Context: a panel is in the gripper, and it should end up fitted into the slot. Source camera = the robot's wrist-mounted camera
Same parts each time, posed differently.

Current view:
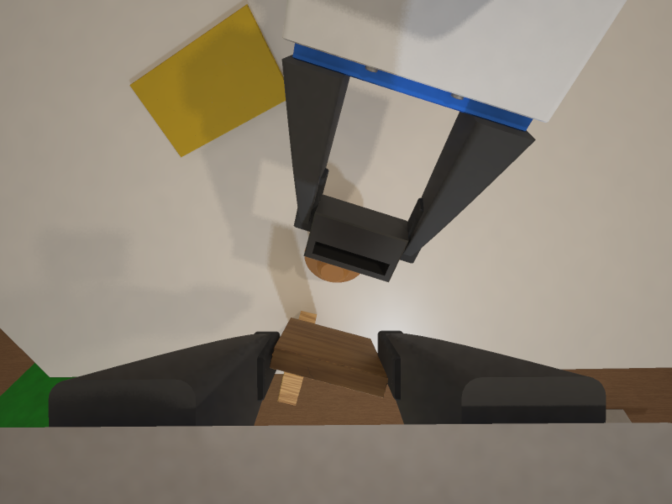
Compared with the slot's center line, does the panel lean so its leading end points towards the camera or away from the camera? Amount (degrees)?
away, 33°

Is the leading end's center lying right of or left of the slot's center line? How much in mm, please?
left, 2.7 mm

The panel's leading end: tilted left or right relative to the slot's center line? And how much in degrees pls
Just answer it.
left, 4°

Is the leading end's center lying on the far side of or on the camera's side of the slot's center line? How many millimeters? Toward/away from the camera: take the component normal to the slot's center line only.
far side, 22.1 mm
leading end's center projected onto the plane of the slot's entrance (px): (338, 289)

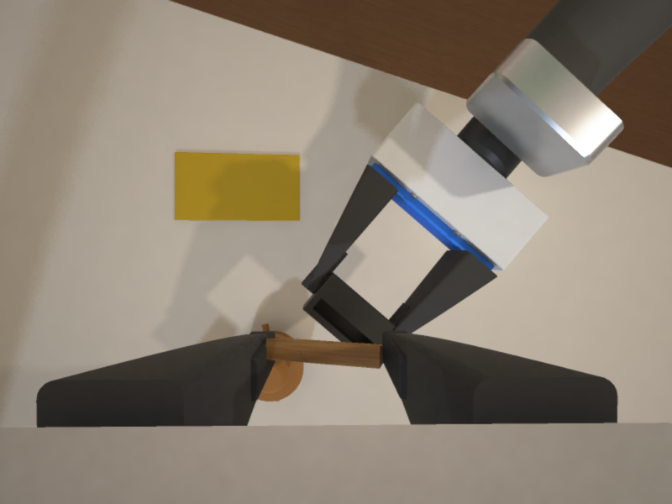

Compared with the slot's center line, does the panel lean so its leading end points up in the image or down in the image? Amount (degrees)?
down, 13°

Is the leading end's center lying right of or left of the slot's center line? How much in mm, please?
left, 3.4 mm

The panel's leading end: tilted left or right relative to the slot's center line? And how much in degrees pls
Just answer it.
right, 14°

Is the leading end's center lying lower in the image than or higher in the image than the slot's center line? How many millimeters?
lower, 4.6 mm
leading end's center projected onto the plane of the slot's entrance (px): (337, 334)

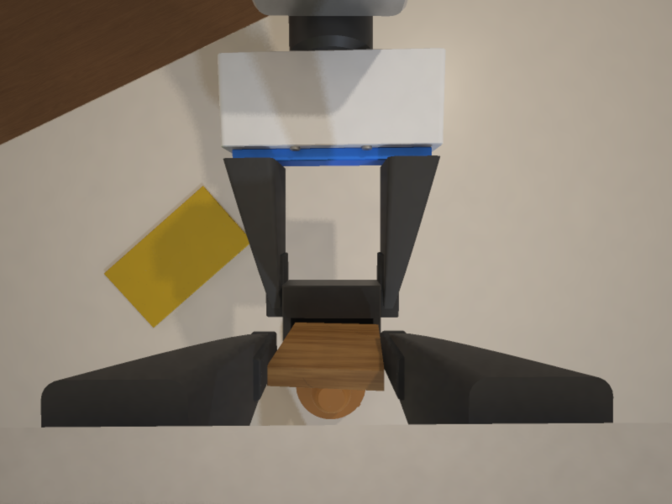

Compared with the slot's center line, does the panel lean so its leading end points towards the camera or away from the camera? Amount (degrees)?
towards, 3°

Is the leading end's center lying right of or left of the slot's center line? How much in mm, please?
right, 2.3 mm

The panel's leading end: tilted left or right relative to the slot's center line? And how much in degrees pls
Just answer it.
right, 3°

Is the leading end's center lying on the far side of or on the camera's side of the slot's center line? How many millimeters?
far side, 0.8 mm
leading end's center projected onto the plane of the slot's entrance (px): (336, 328)

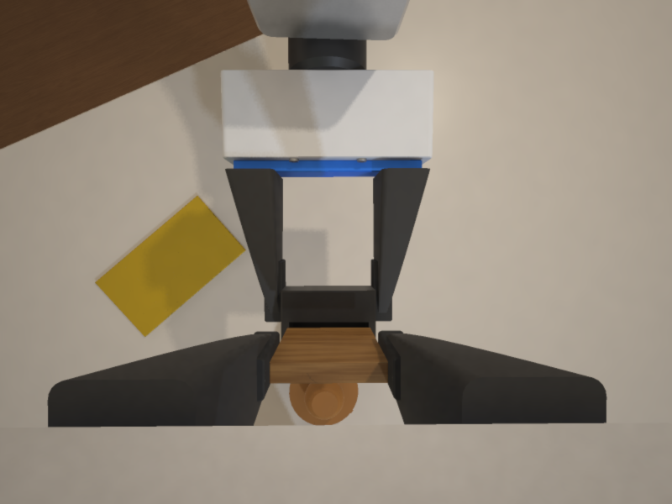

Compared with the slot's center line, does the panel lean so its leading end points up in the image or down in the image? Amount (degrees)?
0°

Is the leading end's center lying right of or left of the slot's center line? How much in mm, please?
0.0 mm

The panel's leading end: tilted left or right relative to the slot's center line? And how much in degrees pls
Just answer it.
0°

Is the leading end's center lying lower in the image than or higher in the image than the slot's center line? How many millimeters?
0.0 mm
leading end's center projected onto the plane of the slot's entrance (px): (328, 330)

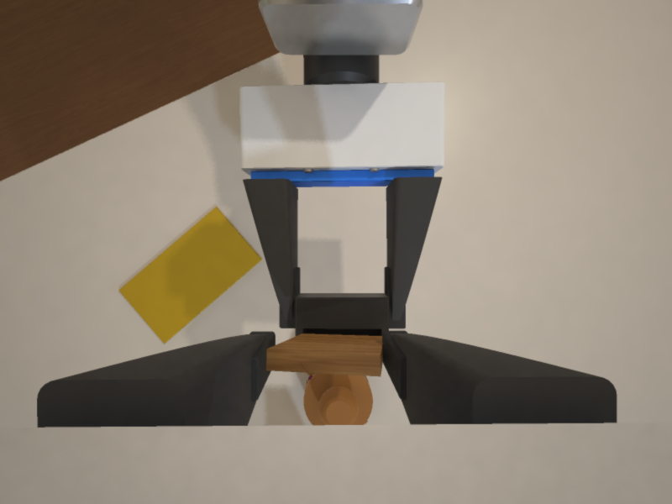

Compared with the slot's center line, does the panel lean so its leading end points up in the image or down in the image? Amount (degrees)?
down, 6°

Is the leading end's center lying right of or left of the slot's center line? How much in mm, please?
0.0 mm

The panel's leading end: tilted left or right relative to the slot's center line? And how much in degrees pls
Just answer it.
right, 8°

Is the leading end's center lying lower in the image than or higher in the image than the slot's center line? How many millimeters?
higher, 0.1 mm
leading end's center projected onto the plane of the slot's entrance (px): (342, 336)
